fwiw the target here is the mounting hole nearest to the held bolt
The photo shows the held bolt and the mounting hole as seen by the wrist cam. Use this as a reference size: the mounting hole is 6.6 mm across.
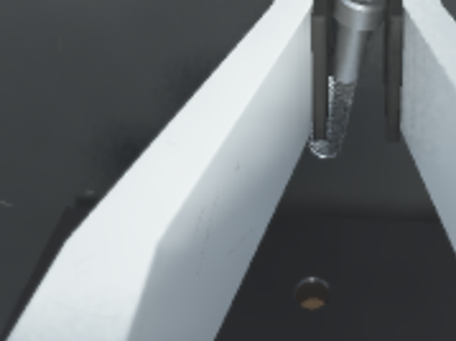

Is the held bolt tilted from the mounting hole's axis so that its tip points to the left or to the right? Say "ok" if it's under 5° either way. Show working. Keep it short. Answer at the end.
Tip at (324, 147)
30 mm back along its center line: (357, 14)
If it were straight, that would be at (322, 6)
The difference has a component of 34.4 px to the right
At about 5.9 px/mm, that's 34.4 / 5.9 = 5.8 mm
Its tail end leans asin(5.8 / 30) = 11° that way, so its tip points to the left
So: left
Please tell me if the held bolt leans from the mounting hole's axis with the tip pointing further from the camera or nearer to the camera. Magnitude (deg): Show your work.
If it were straight, the held bolt would be seen about 49° from end-on
It's seen about 47° from end-on
Its tail end leans 49 - 47 = 2° nearer to the camera, so its tip points further from the camera
So: 2° further
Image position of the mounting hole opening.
(312, 292)
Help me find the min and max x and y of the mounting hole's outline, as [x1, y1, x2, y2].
[295, 279, 328, 307]
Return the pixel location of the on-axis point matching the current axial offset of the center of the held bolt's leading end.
(309, 150)
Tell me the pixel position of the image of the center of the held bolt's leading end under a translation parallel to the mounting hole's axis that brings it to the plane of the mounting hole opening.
(326, 288)
